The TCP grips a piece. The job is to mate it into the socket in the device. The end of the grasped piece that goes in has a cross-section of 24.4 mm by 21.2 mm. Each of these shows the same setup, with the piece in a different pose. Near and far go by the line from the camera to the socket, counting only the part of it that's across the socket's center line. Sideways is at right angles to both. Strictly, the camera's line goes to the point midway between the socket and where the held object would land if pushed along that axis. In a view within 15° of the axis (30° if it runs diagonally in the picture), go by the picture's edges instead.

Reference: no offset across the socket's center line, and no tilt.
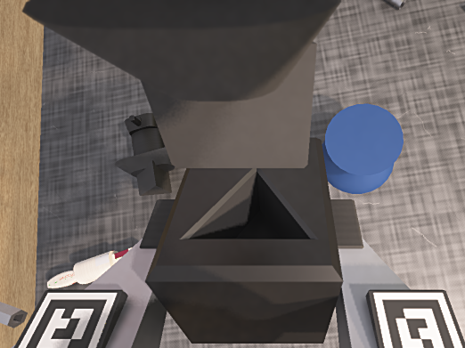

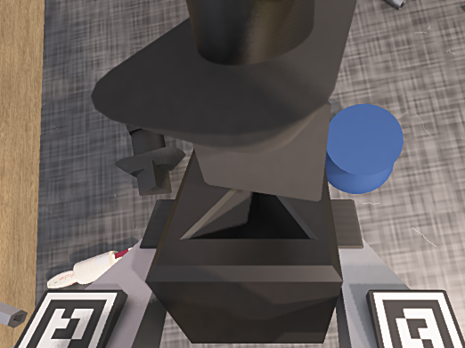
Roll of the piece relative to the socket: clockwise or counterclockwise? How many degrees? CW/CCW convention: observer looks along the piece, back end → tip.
clockwise, 13.4°
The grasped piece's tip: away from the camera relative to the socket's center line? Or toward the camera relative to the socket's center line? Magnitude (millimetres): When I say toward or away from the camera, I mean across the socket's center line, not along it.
away, 0.3 mm
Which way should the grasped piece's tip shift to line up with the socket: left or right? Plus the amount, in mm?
left, 5.0 mm
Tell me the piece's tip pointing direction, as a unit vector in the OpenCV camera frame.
[0.02, 0.65, 0.76]
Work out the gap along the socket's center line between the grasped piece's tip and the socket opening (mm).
11.5 mm

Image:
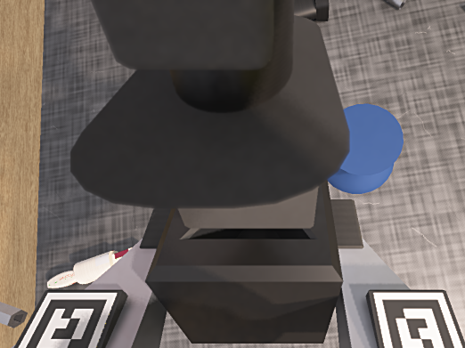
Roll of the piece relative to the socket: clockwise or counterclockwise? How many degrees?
0.0°
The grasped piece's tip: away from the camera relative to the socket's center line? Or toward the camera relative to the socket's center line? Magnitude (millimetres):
toward, 6.6 mm
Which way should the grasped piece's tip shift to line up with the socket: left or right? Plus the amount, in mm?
left, 0.3 mm
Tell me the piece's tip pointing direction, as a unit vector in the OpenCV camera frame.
[0.00, 0.67, 0.74]
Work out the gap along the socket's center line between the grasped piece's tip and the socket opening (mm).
9.0 mm

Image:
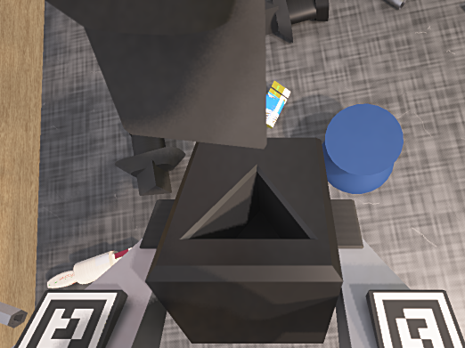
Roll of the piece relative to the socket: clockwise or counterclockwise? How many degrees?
clockwise, 8.8°
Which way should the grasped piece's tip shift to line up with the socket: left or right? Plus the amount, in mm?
right, 5.7 mm
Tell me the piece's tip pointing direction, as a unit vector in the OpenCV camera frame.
[-0.03, 0.72, 0.70]
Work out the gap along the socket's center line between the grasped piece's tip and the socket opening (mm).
23.9 mm

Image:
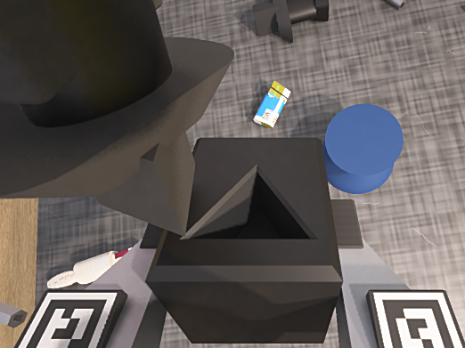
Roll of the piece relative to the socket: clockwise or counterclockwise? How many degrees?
clockwise, 23.1°
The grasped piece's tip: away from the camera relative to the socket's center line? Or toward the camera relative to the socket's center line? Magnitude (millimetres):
away, 8.1 mm
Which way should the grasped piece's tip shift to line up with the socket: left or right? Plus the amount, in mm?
right, 19.9 mm
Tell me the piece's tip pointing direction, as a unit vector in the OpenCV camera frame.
[0.00, 0.67, 0.74]
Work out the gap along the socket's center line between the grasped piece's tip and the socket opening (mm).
2.9 mm

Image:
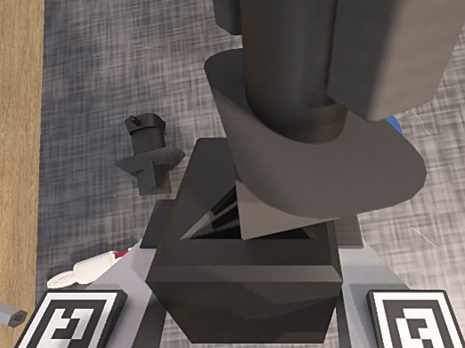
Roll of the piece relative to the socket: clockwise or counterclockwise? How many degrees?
counterclockwise, 17.9°
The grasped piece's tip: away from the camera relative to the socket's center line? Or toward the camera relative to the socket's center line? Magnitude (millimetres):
toward, 0.8 mm
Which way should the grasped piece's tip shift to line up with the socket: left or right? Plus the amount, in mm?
left, 8.1 mm
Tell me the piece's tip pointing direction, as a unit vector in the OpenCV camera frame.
[-0.05, 0.67, 0.74]
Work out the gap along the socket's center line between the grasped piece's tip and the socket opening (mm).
0.8 mm

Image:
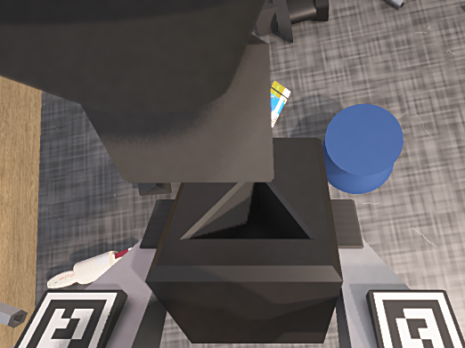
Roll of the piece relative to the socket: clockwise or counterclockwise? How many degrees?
counterclockwise, 0.6°
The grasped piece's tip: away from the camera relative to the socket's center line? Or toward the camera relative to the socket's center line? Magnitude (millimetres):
toward, 4.2 mm
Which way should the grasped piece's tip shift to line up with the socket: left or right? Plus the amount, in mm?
right, 7.1 mm
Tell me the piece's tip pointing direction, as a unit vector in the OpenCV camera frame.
[0.00, 0.67, 0.74]
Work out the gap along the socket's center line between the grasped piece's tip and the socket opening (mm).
20.2 mm

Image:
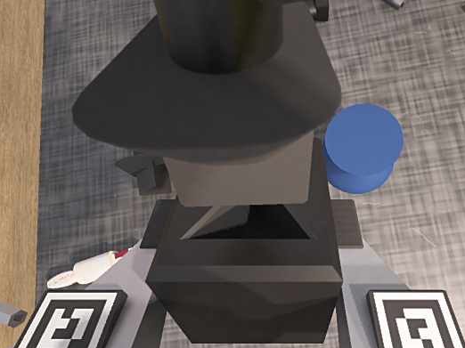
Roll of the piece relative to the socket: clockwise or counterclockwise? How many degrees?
counterclockwise, 2.6°
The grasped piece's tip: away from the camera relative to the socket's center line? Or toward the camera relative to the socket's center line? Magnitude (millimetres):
toward, 2.3 mm
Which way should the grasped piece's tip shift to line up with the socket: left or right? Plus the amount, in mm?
right, 0.3 mm
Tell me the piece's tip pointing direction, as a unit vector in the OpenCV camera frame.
[0.00, 0.67, 0.74]
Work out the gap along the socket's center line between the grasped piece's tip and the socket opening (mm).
11.3 mm
